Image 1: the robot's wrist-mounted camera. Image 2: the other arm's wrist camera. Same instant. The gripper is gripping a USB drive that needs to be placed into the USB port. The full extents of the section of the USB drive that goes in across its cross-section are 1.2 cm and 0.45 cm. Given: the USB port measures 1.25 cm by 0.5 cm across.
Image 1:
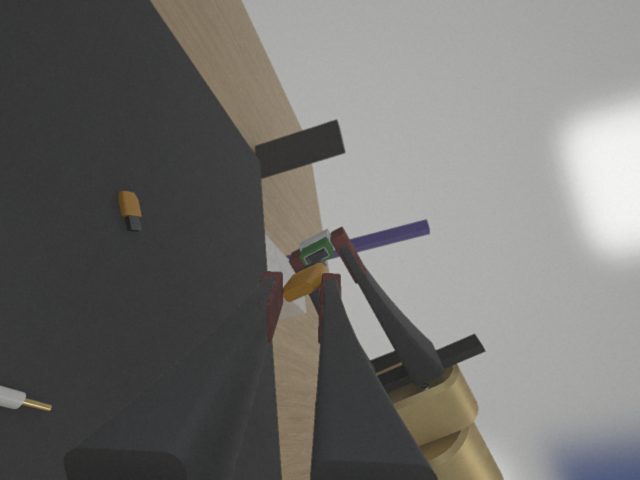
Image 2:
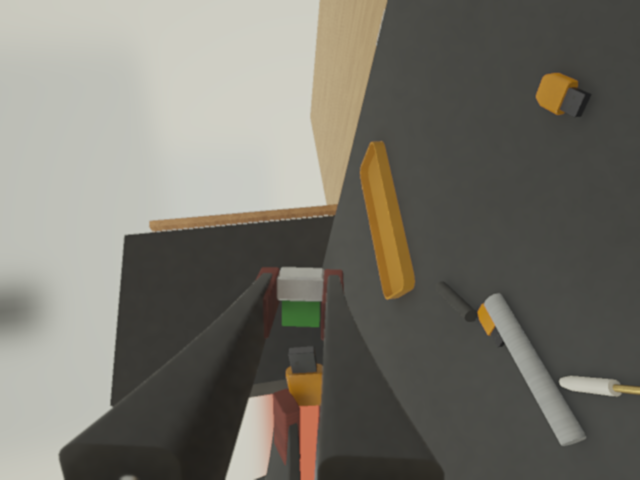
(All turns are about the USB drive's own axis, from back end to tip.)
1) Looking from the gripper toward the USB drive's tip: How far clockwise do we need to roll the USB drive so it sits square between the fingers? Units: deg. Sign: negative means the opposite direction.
30

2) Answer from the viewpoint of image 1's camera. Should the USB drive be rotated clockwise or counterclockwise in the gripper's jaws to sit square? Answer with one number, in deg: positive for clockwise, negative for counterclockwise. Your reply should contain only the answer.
30

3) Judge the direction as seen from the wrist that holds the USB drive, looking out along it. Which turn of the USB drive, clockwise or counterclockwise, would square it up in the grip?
clockwise
